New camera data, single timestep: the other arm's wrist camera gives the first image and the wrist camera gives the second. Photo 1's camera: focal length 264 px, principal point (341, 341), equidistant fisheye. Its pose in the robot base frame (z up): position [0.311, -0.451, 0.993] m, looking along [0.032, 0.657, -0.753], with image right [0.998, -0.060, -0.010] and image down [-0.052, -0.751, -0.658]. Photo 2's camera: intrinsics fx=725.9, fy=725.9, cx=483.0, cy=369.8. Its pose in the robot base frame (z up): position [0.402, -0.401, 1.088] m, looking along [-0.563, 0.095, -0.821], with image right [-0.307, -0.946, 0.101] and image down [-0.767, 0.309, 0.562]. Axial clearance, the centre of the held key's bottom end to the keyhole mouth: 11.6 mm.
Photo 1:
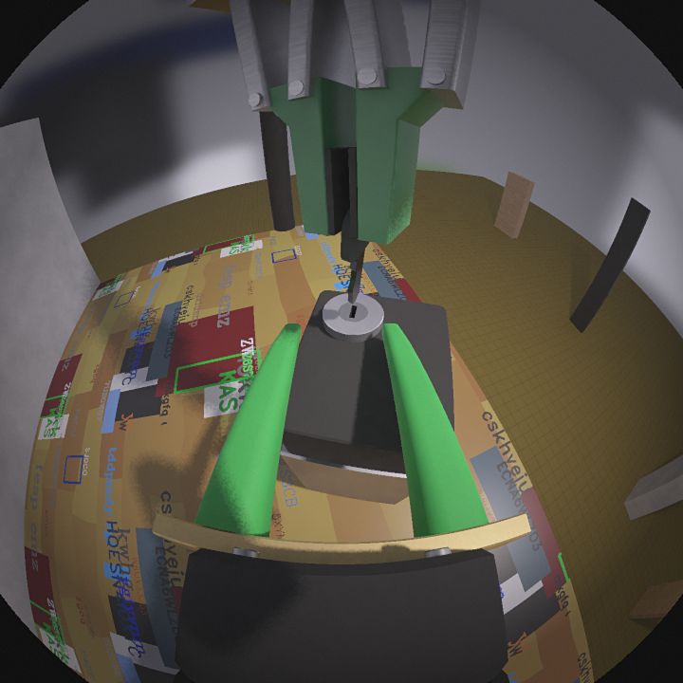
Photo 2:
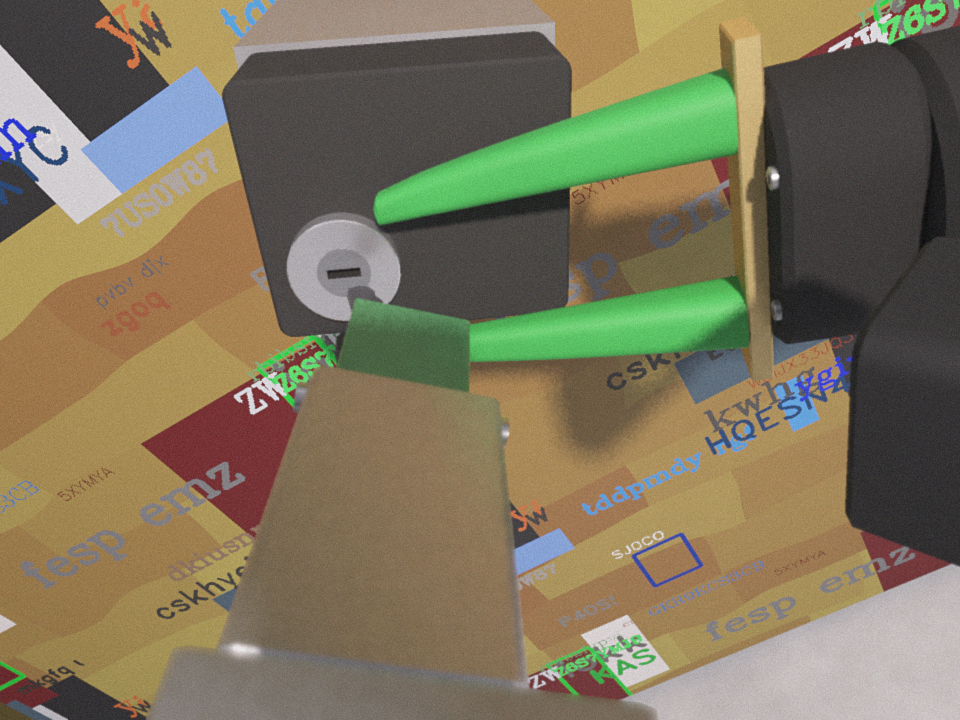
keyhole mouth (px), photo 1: (353, 311)
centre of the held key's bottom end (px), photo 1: (352, 301)
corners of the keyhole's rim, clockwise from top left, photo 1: (352, 305), (357, 306), (354, 318), (348, 317)
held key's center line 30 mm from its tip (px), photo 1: (357, 250)
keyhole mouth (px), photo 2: (344, 273)
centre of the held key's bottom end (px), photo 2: (363, 290)
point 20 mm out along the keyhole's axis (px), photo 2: (339, 308)
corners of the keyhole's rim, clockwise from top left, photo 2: (326, 270), (360, 267), (361, 276), (328, 279)
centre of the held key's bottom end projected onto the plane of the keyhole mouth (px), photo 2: (364, 270)
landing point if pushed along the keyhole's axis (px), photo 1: (351, 319)
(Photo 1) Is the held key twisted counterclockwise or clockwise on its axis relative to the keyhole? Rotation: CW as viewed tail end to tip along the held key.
clockwise
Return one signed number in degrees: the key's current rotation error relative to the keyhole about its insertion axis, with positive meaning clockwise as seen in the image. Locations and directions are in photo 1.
16
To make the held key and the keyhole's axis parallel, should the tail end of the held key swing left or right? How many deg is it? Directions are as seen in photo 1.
left, 3°
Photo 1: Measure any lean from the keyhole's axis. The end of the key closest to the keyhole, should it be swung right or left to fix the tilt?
It should be swung right.
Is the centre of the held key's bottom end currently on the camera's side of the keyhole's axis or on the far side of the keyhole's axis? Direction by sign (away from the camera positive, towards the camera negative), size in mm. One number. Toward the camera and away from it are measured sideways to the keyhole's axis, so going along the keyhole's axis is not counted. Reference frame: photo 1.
-6
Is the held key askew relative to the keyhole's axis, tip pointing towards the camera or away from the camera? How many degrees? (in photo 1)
away, 11°
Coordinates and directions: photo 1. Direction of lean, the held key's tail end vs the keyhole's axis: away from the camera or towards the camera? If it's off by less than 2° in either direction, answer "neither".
towards
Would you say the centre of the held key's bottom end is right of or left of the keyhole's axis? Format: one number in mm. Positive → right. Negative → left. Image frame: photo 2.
+5
